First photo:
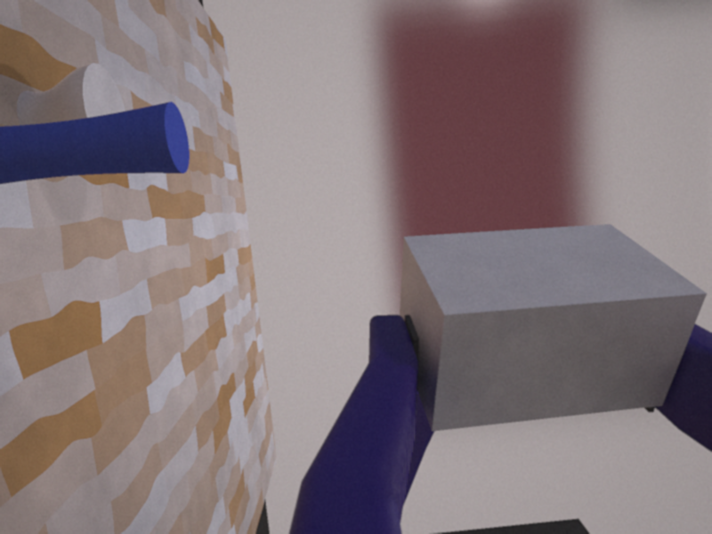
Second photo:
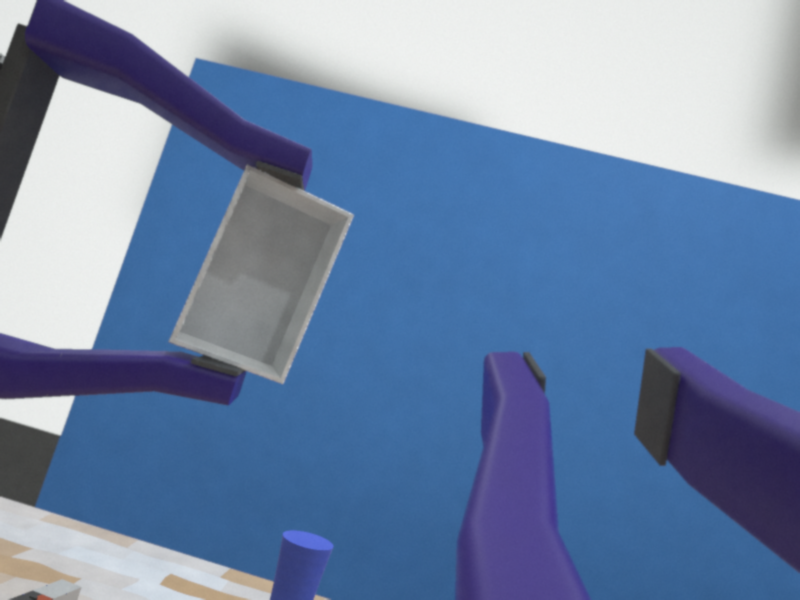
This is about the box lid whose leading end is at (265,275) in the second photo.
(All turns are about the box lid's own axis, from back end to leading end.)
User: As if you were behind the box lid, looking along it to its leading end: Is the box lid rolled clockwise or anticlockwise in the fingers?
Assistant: Anticlockwise
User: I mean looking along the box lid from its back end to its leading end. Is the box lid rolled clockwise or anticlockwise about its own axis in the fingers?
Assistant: Anticlockwise
